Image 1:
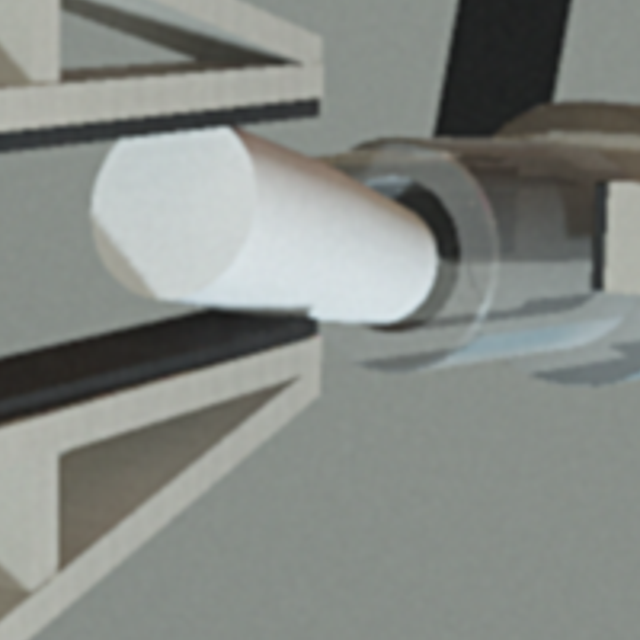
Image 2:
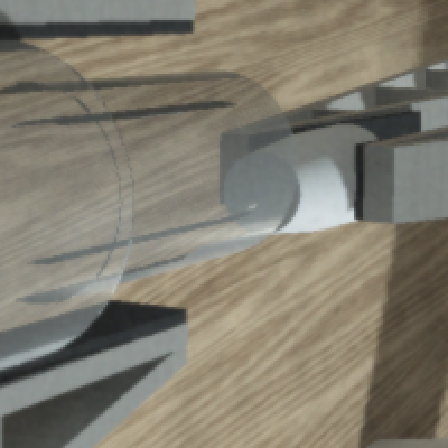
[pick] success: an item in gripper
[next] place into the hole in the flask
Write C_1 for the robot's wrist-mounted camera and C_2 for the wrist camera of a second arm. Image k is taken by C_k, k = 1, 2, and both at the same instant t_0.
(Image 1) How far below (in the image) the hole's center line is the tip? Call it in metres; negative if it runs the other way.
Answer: +0.0006
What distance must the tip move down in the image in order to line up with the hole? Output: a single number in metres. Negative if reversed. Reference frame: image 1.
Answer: -0.0006
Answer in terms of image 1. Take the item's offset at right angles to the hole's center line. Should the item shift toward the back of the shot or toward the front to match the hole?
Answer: Toward the back
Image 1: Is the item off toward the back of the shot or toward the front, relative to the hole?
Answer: Toward the front
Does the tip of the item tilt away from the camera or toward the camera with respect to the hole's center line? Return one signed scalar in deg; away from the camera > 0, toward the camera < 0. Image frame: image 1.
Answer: +3.0
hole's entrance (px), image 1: [391, 254]
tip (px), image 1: [383, 263]
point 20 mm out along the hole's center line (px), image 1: [254, 263]
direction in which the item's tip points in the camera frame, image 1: [0.38, 0.22, 0.90]
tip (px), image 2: [261, 193]
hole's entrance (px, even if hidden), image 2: [219, 161]
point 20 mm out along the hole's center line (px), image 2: [311, 145]
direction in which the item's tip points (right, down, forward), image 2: [-0.28, -0.03, -0.96]
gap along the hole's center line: 0.0087 m
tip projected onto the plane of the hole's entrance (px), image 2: [219, 202]
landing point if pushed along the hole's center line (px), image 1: [437, 259]
